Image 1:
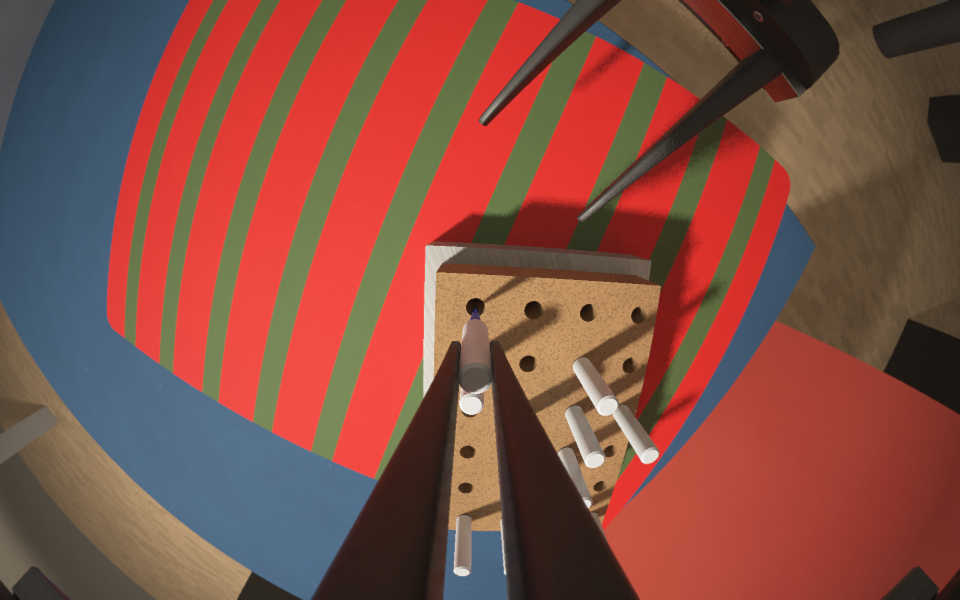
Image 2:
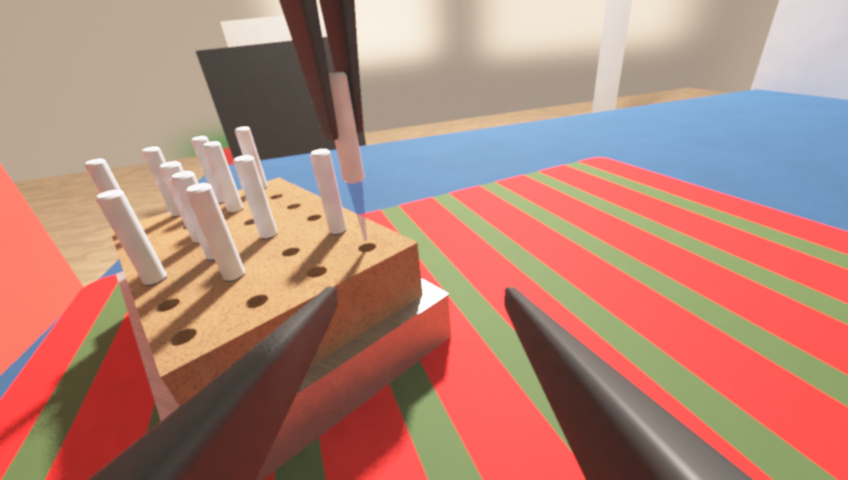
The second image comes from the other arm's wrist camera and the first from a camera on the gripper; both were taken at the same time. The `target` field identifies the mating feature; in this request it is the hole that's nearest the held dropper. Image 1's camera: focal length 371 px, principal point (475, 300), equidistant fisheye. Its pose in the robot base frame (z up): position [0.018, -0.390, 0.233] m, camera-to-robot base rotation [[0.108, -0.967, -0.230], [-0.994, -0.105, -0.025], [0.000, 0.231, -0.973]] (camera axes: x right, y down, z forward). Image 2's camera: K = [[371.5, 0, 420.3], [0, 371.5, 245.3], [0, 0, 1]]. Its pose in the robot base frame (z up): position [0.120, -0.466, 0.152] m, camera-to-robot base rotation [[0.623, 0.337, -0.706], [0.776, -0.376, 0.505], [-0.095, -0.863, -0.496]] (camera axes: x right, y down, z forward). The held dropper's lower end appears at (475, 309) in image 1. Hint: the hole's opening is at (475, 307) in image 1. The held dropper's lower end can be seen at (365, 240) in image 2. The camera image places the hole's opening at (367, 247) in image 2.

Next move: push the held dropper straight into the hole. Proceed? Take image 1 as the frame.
Yes. It's lined up and straight, so slide it straight in.

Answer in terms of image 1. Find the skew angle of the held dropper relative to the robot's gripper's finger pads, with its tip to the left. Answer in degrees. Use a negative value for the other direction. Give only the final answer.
0

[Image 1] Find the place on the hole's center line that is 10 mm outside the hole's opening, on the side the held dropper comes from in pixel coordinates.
(475, 312)

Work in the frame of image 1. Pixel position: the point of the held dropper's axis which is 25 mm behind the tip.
(475, 325)

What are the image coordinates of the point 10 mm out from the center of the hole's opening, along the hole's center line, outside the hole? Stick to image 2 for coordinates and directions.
(363, 229)

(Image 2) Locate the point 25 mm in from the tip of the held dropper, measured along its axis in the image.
(356, 192)

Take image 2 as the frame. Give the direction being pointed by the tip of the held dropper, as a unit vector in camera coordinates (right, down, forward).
[0.10, 0.86, 0.50]

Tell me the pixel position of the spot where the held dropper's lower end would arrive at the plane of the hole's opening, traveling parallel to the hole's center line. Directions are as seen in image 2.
(367, 247)

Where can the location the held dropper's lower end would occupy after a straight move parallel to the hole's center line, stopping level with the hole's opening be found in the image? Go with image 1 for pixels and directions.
(475, 307)
